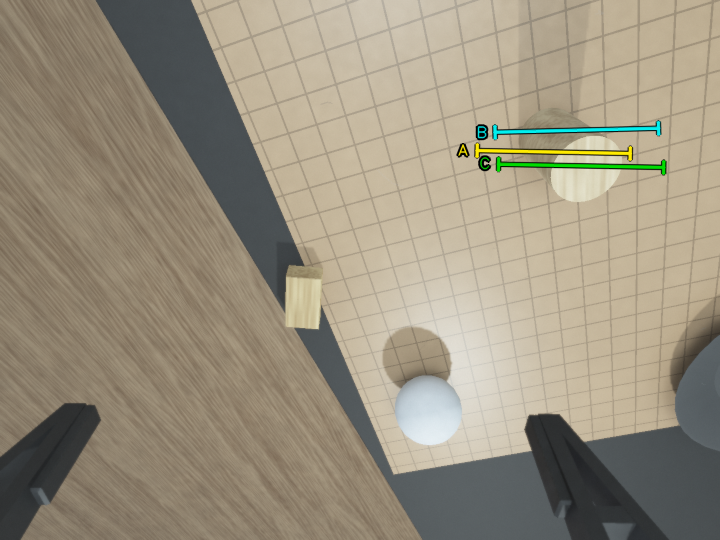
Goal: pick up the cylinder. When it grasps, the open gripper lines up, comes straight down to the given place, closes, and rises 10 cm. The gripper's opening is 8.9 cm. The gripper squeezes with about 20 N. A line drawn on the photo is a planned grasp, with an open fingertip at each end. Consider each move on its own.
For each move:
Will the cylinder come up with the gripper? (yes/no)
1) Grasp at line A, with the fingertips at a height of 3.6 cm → yes
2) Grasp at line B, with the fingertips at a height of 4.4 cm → no
